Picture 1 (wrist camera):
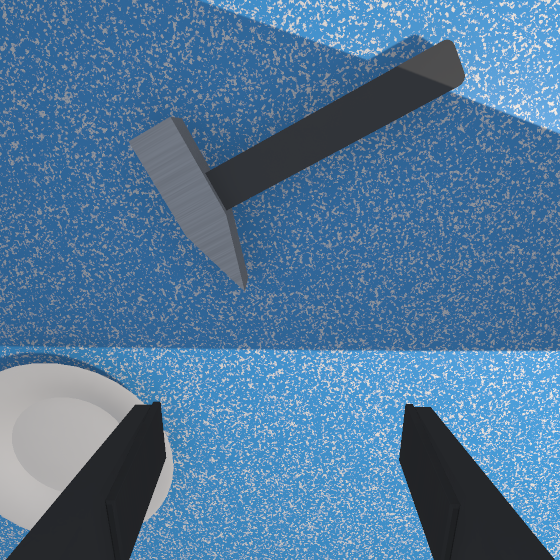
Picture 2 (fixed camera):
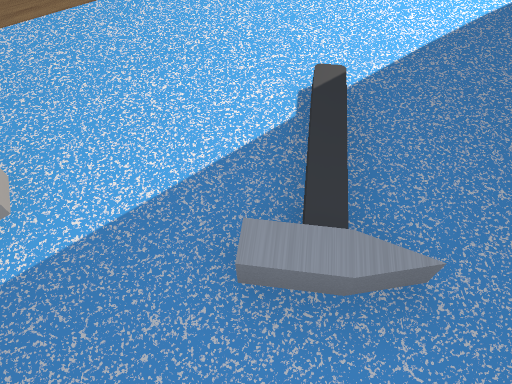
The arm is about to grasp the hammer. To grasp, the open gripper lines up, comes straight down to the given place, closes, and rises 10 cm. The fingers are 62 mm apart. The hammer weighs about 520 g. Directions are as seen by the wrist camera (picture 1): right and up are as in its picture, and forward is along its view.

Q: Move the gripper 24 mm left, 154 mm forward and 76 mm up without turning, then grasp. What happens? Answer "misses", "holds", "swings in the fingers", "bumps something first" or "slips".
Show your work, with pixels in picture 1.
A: Open fingertips: (191, 220) and (291, 221)
Their height above the table: 9 mm
Way in: a finger hits the hammer at (183, 212).
Answer: bumps something first
